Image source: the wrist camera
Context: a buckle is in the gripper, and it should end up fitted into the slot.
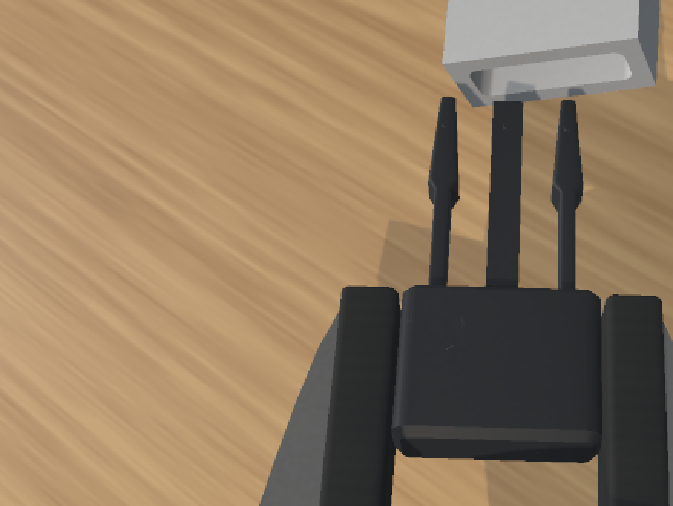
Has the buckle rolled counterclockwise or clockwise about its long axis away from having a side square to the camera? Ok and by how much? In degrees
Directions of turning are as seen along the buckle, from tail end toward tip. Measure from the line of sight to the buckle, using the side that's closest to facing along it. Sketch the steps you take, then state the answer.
Across its tip, its midline runs from [441, 109] to [574, 112]
Square to the camera, that would run from [441, 108] to [574, 113]
So it's rolled about 1° counterclockwise
=> Counterclockwise, 1 degree
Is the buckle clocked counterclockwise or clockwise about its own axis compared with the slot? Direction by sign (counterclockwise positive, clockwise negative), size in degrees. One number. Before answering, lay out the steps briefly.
Across its tip, its midline runs from [441, 109] to [574, 112]
Matched to the slot, that would run from [446, 124] to [572, 97]
So it's rolled about 19° clockwise
=> -19
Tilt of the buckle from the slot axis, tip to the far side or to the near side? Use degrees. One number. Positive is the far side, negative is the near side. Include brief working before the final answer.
If it were straight, the buckle would be seen about 61° from end-on
It's seen about 49° from end-on
Its tail end leans 61 - 49 = 12° to the near side, so its tip points to the far side
=> +12
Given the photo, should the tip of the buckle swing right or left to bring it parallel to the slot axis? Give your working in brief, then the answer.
Tip at [508, 111]
30 mm back along its center line: [501, 310]
If it were straight, that would be at [490, 330]
The difference has a component of 9.9 px right
At about 8.26 px/mm, that's 9.9 / 8.26 = 1.2 mm
Its tail end leans asin(1.2 / 30) = 2° that way, so its tip points left
=> Right
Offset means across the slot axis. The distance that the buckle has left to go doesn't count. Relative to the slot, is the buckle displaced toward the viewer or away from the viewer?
Away from the viewer
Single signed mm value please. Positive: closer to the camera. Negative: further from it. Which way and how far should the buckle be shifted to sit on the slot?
2.0
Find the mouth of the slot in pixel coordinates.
[549, 75]
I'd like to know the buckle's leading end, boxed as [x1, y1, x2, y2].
[440, 96, 576, 125]
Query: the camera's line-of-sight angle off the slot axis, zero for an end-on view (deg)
59 degrees
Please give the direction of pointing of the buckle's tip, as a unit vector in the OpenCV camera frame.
[0.03, -0.91, 0.42]
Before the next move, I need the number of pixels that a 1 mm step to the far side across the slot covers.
4.2
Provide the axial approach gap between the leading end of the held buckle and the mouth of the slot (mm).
4.4 mm
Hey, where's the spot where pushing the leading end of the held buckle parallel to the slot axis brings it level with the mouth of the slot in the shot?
[510, 80]
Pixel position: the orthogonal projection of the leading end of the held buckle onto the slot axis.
[547, 106]
